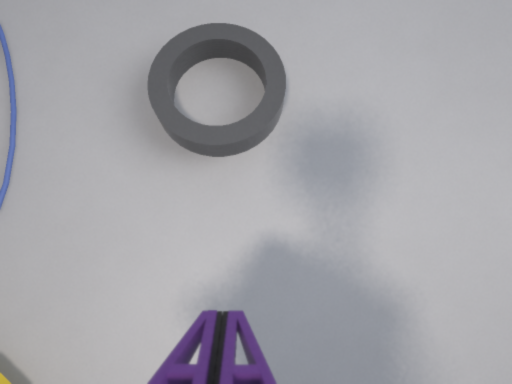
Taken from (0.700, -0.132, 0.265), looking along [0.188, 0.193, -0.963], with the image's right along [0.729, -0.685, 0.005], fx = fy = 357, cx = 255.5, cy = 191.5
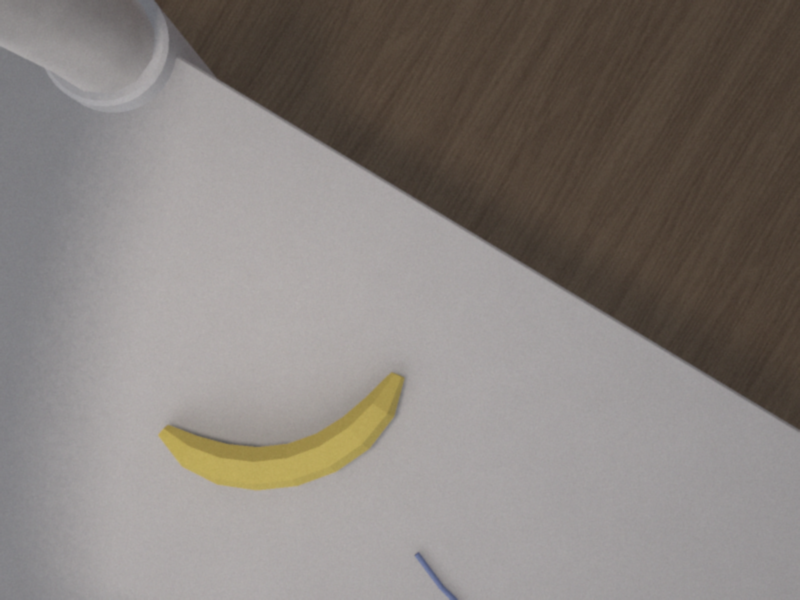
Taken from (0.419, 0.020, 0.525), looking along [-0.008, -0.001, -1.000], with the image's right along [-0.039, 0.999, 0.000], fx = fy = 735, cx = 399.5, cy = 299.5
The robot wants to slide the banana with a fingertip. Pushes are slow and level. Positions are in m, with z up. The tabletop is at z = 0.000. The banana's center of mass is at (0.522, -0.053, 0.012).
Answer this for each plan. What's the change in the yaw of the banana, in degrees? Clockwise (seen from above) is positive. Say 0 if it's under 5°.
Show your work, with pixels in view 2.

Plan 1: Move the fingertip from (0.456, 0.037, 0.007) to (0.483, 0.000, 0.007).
Center of mass: (289, 449)
Path: (422, 359) to (368, 395)
The line of the push goes through the center of mass.
That leaves almost no lever to turn it.
Answer: 0
